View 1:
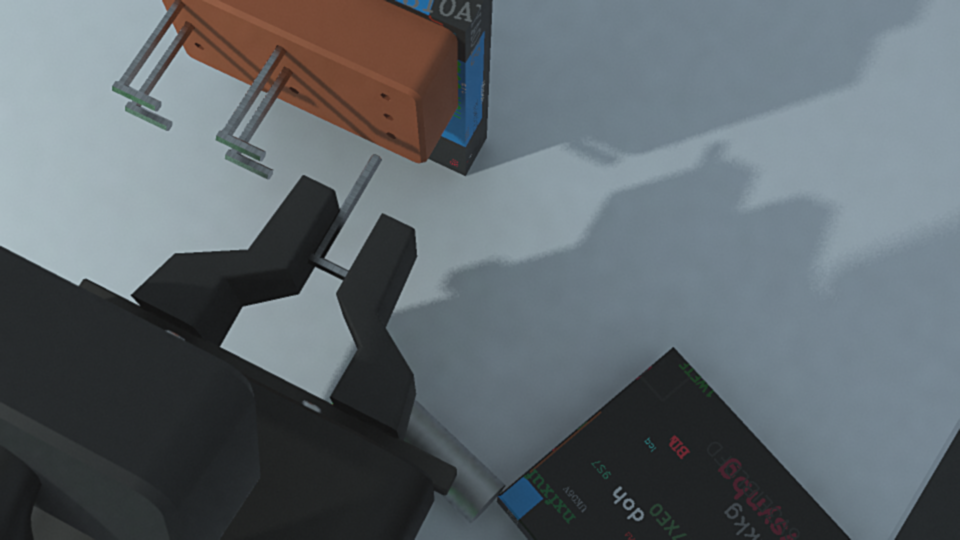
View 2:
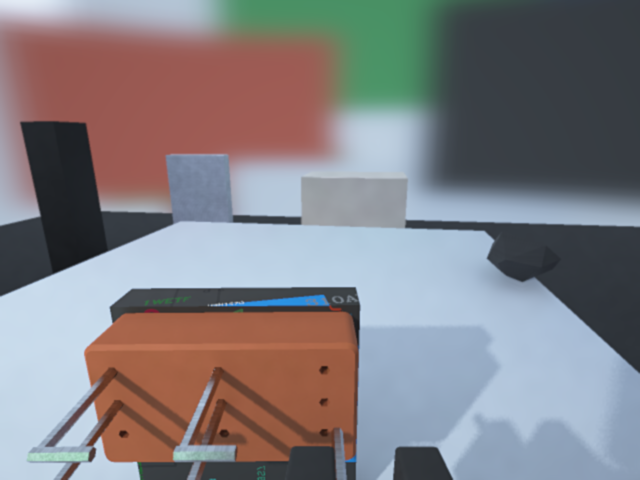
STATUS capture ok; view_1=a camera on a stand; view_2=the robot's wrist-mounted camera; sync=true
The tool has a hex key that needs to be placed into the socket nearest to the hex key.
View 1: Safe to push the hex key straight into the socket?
Not yet. Shift the hex key 2.6 mm left and 1.5 mm farther from the camera. Then slide it straight in.
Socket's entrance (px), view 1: (388, 117)
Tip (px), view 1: (377, 156)
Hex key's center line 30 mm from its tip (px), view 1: (318, 256)
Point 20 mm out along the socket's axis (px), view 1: (350, 180)
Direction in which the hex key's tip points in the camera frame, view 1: [0.45, -0.84, 0.30]
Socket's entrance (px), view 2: (324, 402)
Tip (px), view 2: (336, 431)
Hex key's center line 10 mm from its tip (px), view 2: (338, 464)
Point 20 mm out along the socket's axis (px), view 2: (325, 461)
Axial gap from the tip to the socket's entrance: 11.5 mm
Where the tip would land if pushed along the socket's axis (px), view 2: (334, 400)
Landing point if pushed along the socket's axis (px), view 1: (398, 120)
